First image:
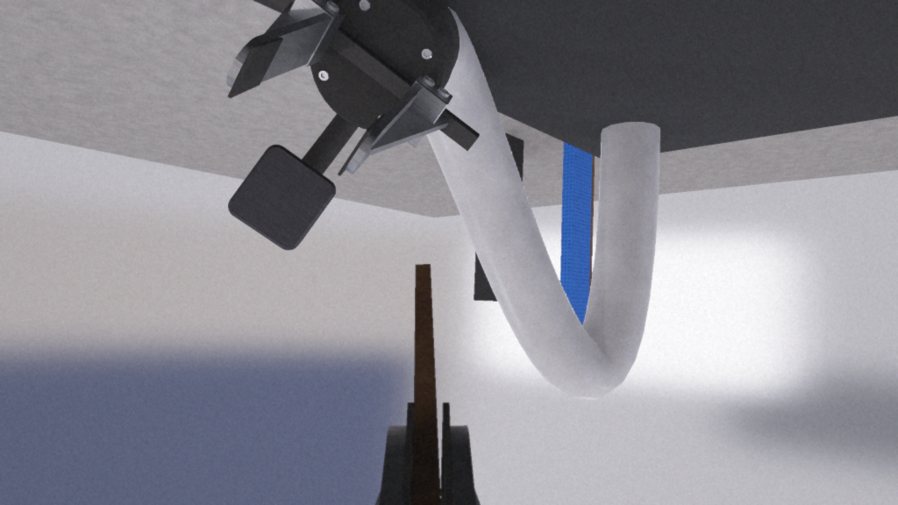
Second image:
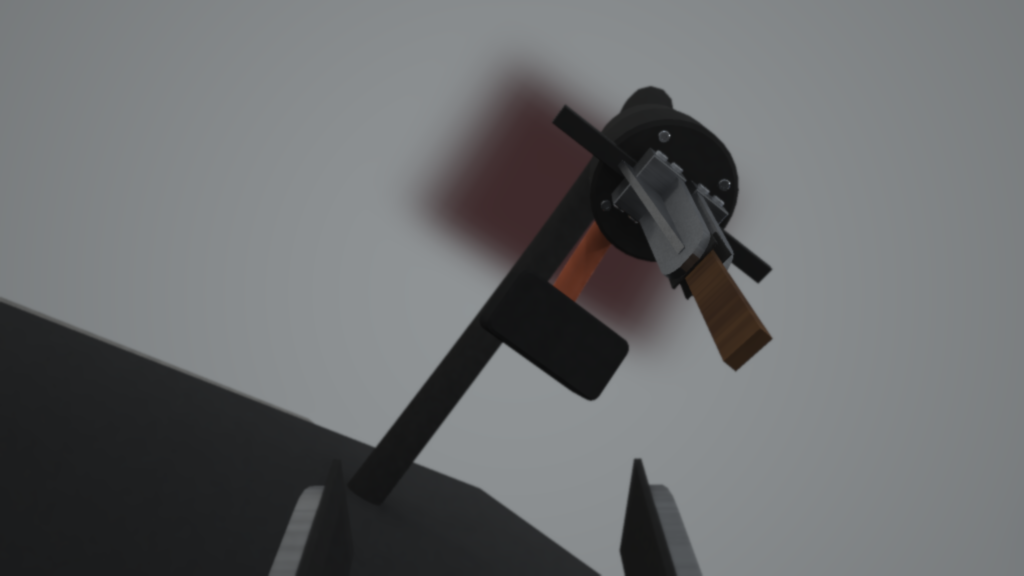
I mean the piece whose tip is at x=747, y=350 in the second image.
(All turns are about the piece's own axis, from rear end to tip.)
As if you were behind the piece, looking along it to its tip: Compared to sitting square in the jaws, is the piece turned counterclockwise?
Yes
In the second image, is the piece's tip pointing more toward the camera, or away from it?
Toward
